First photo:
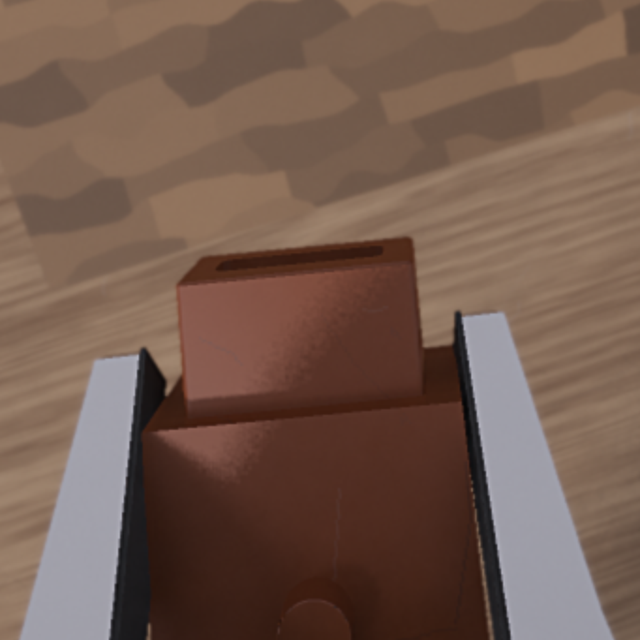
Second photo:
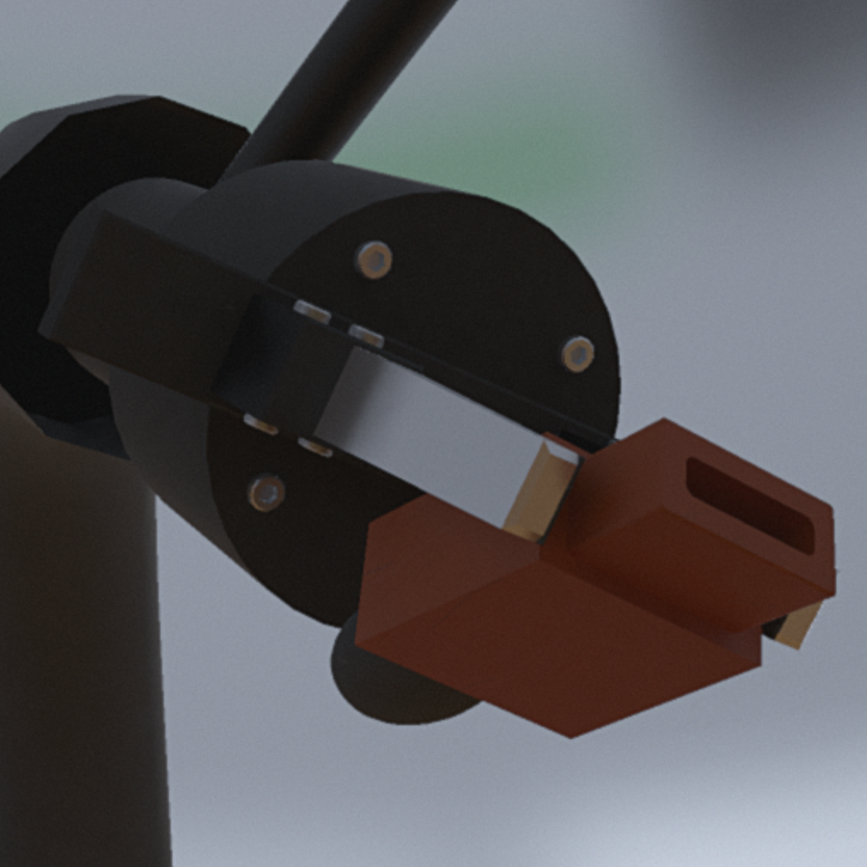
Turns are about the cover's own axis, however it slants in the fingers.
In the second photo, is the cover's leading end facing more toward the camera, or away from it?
Toward

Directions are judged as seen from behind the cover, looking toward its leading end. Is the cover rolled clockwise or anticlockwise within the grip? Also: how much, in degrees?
4° anticlockwise

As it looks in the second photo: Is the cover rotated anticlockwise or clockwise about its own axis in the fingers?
Clockwise

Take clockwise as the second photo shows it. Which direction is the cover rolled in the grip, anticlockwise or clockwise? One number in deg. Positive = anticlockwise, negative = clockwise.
-4
